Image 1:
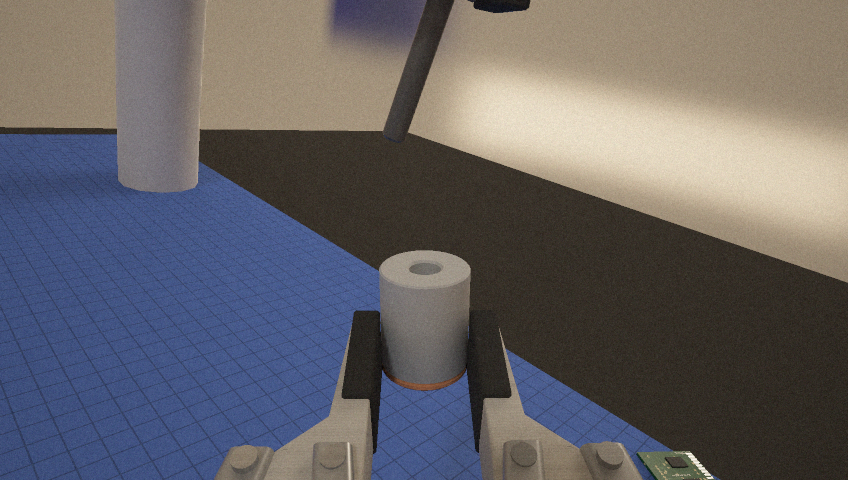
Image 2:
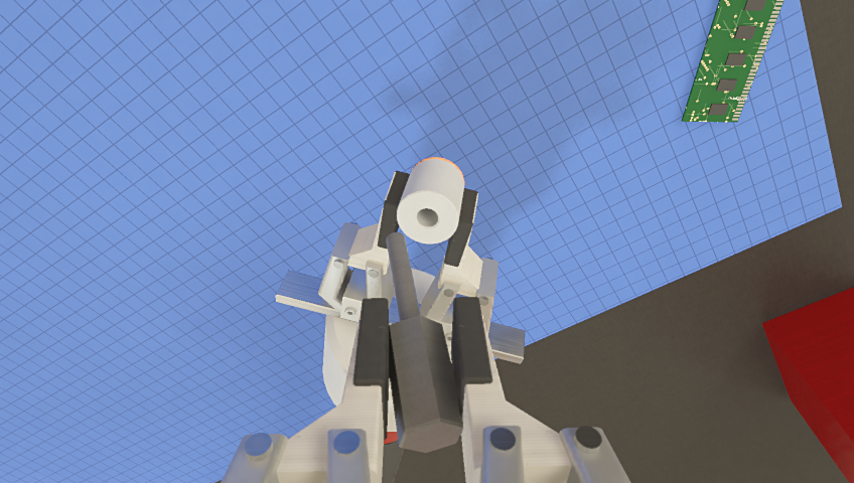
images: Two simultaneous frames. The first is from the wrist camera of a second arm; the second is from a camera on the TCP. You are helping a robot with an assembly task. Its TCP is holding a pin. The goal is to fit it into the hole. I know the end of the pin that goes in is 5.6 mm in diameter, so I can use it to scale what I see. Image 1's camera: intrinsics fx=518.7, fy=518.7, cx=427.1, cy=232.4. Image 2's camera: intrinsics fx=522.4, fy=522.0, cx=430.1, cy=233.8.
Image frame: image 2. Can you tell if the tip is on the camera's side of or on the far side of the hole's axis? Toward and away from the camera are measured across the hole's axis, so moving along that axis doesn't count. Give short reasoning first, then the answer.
Image 2: tip at (395, 237), hole at (427, 218)
Image 1: tip at (392, 138), hole at (424, 267)
Let g be the gap along the axis, d the offset away from image 2's camera, and s the offset to the right in image 2
s ≈ -8.0 mm
In image 2 it looks 7.7 mm out along the axis: 0.54 g + 0.84 d + 0.03 s = 7.7
In image 1 it looks 30.2 mm out along the axis: 0.91 g - 0.41 d - 0.01 s = 30.2
Solving: g = 29.0 mm, d = -9.2 mm
So: camera's side
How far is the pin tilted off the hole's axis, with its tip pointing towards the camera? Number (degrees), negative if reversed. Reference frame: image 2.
6
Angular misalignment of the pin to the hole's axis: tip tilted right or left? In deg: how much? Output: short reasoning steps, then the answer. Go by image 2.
Tip at (395, 237)
50 mm back along its center line: (423, 391)
If it were straight, that would be at (350, 366)
The difference has a component of 77.9 px right
At about 4.57 px/mm, that's 77.9 / 4.57 = 17.0 mm
Its rear end leans asin(17.0 / 50) = 20° that way, so its tip points left
So: left, 20°
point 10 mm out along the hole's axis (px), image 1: (425, 227)
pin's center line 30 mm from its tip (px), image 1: (437, 9)
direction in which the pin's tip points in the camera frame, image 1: [-0.34, 0.84, 0.43]
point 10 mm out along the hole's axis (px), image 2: (423, 234)
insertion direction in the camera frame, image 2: [0.13, -0.55, 0.83]
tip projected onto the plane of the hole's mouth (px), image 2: (411, 190)
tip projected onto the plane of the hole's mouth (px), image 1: (394, 252)
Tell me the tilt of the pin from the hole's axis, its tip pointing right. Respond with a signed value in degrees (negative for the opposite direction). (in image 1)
-20
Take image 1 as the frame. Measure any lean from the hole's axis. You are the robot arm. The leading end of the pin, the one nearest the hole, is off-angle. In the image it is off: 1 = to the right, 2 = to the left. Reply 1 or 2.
2
